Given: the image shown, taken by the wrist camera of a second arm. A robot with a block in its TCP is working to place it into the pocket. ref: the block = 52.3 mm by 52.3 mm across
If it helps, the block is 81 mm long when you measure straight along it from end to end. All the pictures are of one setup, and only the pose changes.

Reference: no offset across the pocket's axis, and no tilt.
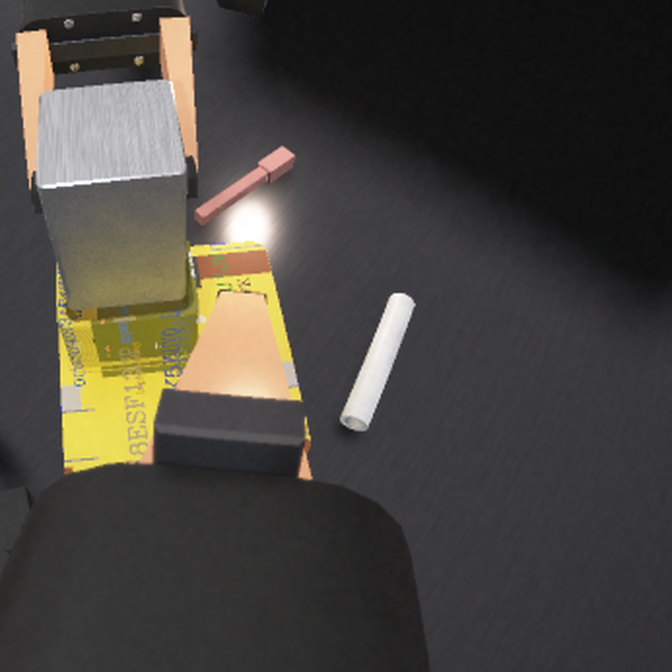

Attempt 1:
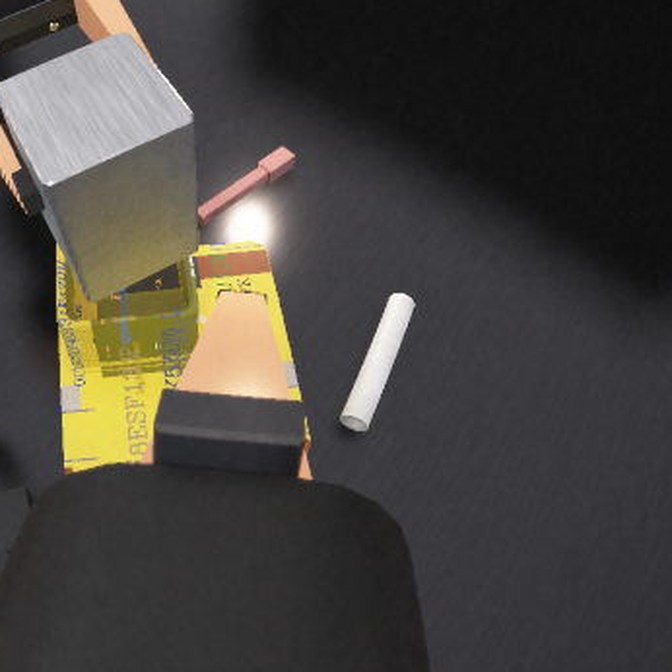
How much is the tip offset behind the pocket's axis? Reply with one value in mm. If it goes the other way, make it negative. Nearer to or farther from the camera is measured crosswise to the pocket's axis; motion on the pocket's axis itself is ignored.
-3.0
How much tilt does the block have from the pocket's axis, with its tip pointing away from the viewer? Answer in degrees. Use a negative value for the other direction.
5
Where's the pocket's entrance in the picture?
(123, 262)
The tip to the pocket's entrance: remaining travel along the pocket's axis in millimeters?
27.3 mm

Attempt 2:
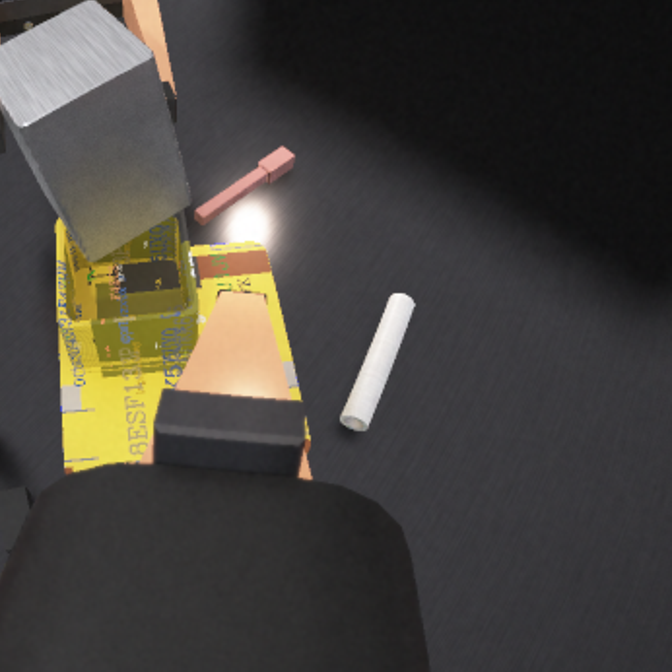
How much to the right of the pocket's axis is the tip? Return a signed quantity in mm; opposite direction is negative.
-0.1
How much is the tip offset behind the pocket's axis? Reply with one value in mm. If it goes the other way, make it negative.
15.8
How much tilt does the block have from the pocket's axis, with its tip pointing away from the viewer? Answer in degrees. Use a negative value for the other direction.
0
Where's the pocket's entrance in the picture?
(123, 262)
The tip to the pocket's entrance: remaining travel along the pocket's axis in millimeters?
28.8 mm

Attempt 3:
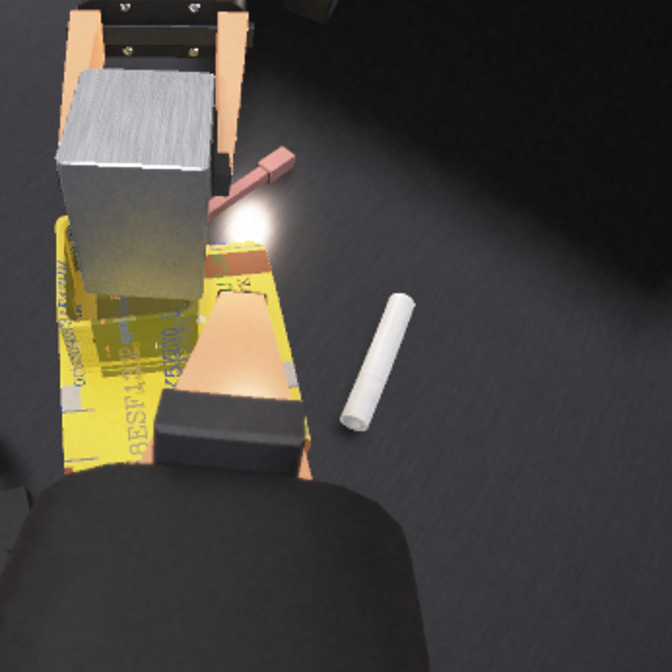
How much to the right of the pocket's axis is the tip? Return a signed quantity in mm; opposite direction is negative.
11.9
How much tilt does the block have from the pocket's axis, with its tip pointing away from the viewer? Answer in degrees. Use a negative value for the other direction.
0
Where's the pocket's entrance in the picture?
(123, 262)
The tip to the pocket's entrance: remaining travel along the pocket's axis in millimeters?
10.3 mm

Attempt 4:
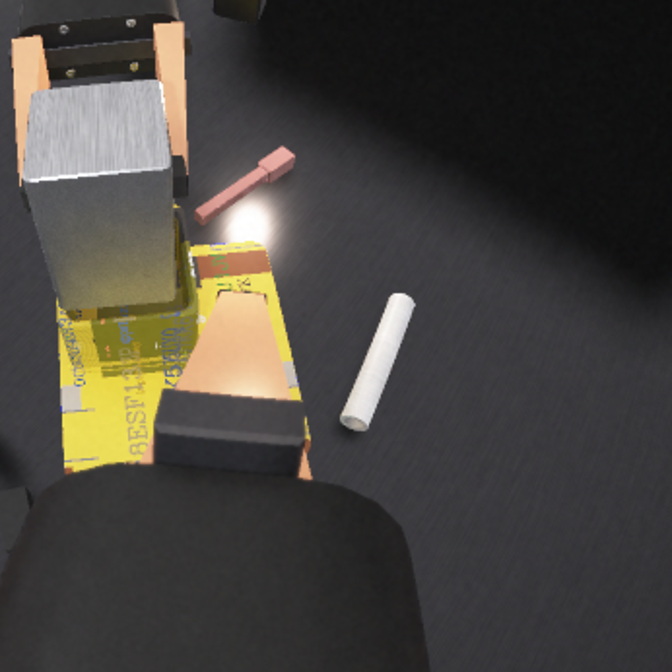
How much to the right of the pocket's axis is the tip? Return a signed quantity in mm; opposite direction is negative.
-3.6
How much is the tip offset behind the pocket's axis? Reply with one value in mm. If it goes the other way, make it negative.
-0.2
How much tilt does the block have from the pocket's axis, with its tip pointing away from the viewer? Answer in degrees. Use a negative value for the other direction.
-2
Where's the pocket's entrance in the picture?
(123, 262)
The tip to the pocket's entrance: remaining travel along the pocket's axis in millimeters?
3.0 mm

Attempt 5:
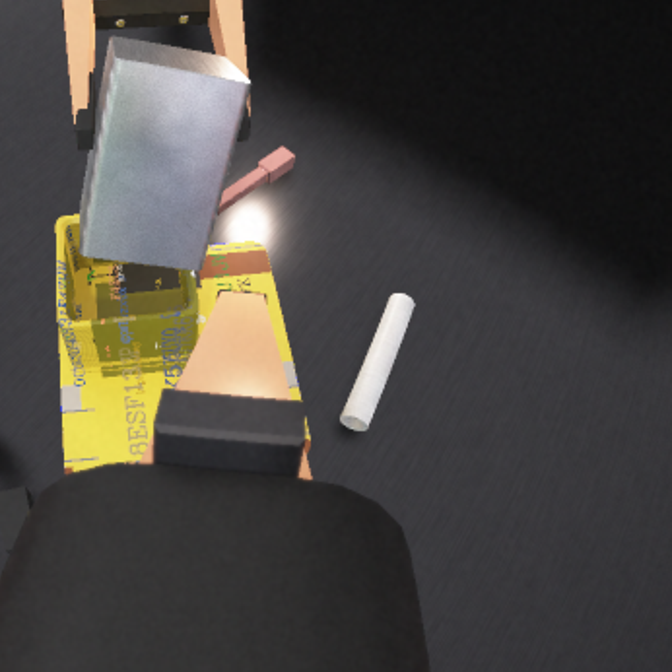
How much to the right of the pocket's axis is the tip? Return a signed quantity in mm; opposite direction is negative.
7.6
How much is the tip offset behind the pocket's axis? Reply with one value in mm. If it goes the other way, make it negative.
0.1
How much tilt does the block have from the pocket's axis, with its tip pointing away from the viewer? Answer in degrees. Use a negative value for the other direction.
-25
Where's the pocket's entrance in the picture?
(123, 262)
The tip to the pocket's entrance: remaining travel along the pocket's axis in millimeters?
18.8 mm

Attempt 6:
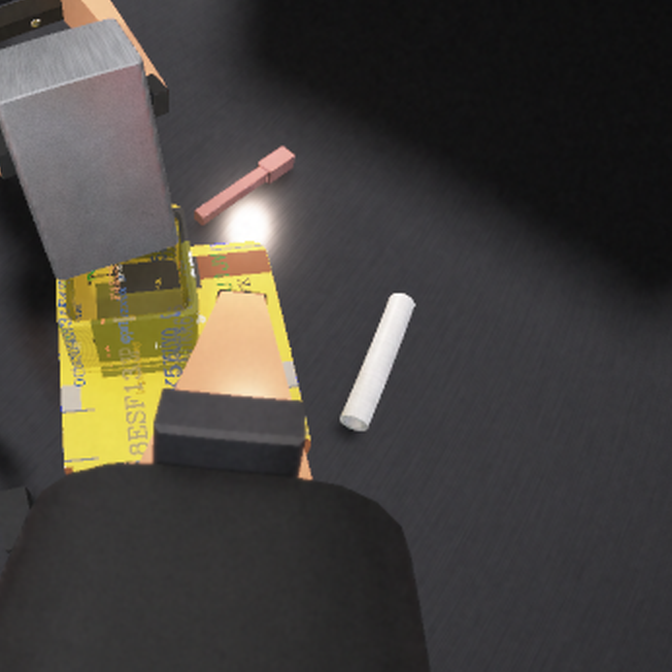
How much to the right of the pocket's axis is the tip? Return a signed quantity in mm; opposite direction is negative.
-5.4
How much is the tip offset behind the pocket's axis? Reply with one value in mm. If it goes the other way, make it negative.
-0.1
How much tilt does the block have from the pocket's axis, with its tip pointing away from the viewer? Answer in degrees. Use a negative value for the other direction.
-14
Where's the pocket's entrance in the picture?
(123, 262)
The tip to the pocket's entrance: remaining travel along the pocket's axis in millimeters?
28.0 mm

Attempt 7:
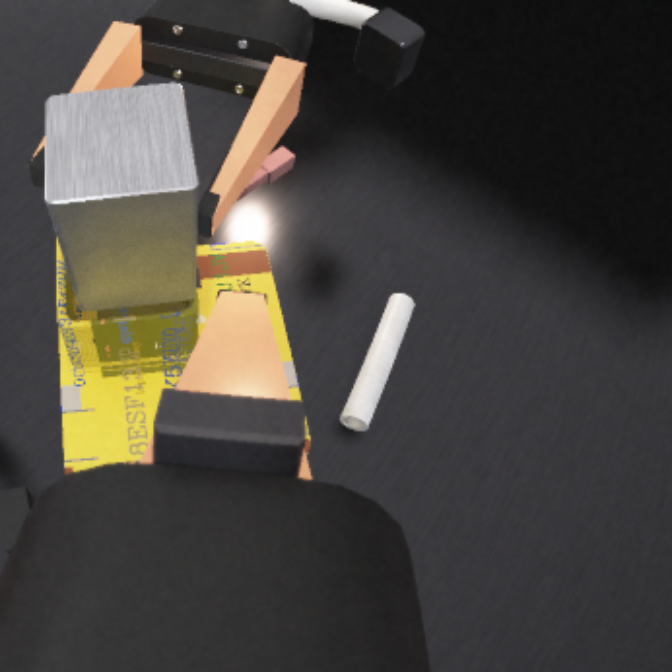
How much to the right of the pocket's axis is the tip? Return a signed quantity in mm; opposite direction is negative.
4.6
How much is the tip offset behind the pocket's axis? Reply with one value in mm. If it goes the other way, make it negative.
-0.7
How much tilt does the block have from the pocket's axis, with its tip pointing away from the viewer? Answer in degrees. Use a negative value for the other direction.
4
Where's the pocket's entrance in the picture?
(123, 262)
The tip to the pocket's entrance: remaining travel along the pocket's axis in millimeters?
5.2 mm
